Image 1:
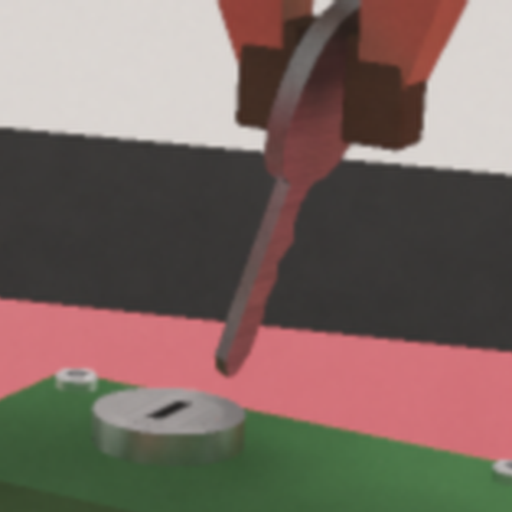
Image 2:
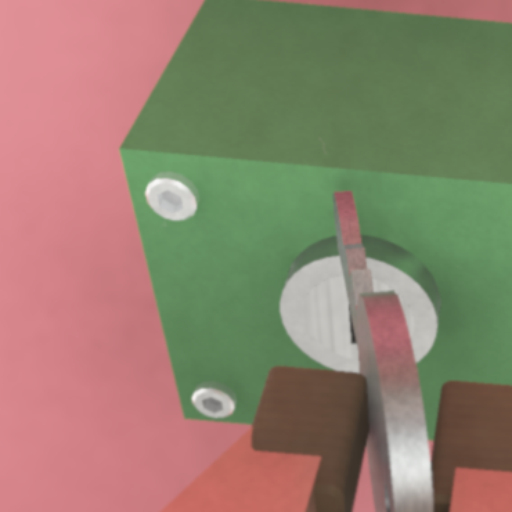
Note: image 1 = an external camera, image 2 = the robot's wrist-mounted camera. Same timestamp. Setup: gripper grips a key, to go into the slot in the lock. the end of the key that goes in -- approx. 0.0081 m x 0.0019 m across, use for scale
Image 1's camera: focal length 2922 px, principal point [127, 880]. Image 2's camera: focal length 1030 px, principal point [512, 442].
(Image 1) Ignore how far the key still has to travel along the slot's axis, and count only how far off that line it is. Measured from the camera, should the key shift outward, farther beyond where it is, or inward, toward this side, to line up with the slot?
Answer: Inward
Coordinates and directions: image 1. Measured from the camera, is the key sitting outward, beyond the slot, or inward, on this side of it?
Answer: Outward
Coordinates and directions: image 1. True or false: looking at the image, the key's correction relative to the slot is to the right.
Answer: False
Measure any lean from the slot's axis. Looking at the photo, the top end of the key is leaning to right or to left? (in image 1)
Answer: right
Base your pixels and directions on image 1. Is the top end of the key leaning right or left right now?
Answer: Right
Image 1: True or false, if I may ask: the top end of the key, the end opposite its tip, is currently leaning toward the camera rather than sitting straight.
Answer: True
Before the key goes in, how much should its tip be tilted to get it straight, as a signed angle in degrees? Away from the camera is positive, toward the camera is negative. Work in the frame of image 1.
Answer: -4°
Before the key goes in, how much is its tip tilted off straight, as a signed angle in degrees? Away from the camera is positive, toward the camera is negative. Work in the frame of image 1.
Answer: +4°
